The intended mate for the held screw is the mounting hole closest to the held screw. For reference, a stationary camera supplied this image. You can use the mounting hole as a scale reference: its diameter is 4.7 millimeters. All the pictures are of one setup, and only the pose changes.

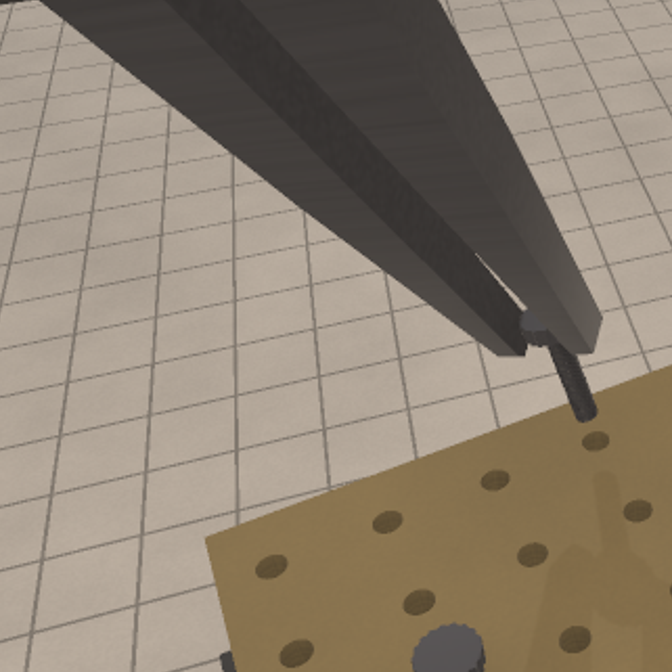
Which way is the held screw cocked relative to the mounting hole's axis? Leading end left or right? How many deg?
right, 13°
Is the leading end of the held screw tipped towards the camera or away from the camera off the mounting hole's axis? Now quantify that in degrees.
towards, 6°
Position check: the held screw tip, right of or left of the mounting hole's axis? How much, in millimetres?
left, 1.0 mm

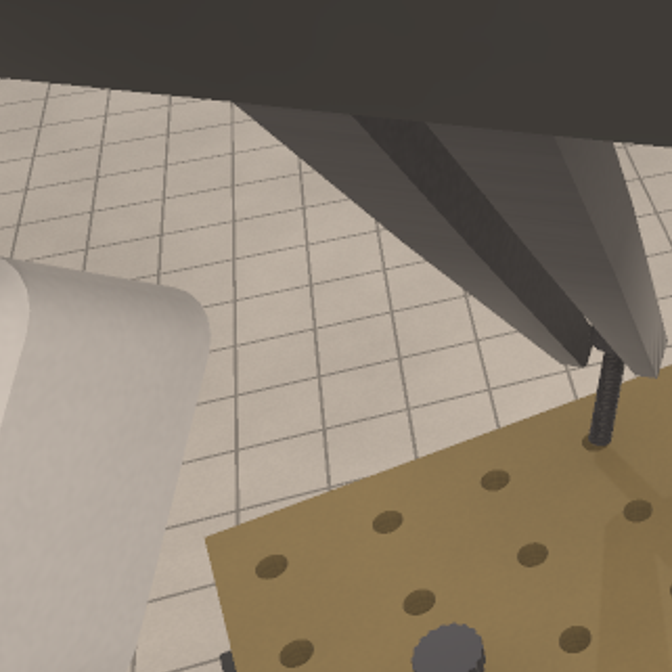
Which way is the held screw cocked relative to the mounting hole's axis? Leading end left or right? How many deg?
left, 14°
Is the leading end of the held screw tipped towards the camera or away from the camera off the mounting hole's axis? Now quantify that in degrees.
towards, 13°
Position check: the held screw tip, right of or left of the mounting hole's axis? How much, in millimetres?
right, 0.6 mm

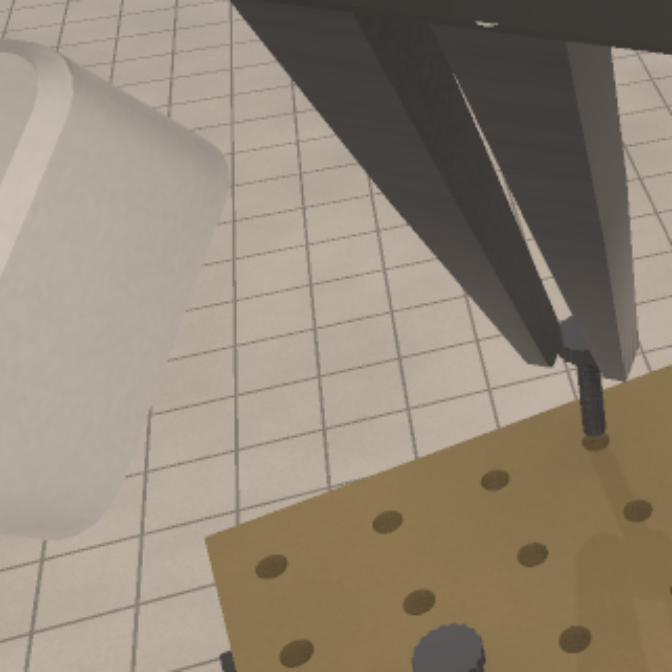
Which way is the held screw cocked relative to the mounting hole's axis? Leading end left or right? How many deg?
0°
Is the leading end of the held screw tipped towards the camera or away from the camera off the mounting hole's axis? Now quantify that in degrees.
0°
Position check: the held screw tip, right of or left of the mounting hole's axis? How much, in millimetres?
0.0 mm

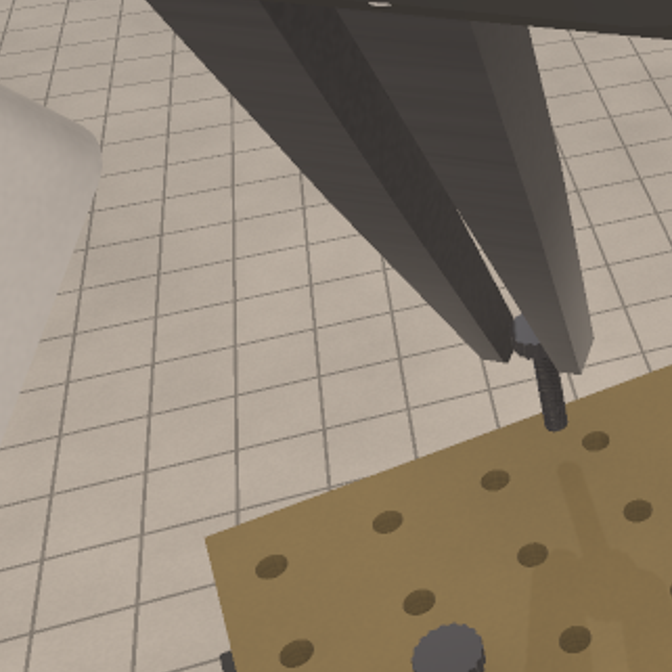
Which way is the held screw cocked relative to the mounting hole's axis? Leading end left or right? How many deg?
right, 3°
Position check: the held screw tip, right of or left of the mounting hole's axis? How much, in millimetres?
left, 6.2 mm

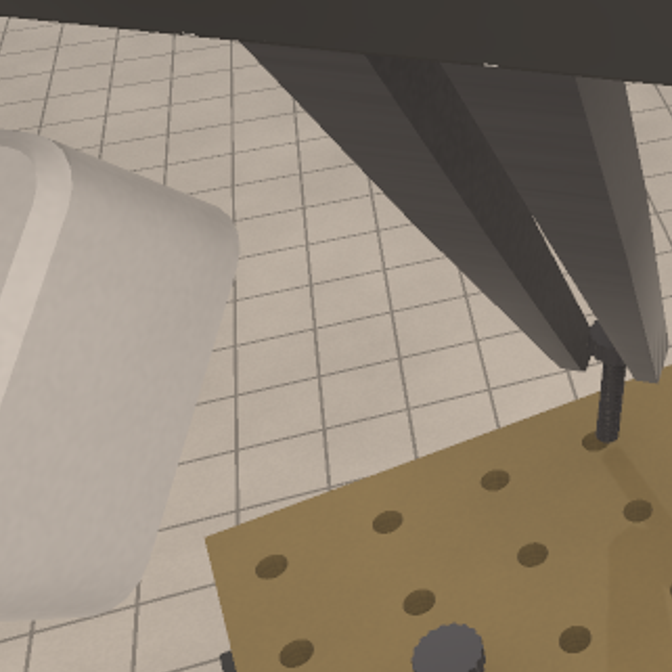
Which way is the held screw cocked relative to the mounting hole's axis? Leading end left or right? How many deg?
left, 9°
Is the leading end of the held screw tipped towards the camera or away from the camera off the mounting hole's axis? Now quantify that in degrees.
towards, 3°
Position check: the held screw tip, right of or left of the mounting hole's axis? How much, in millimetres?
right, 2.0 mm
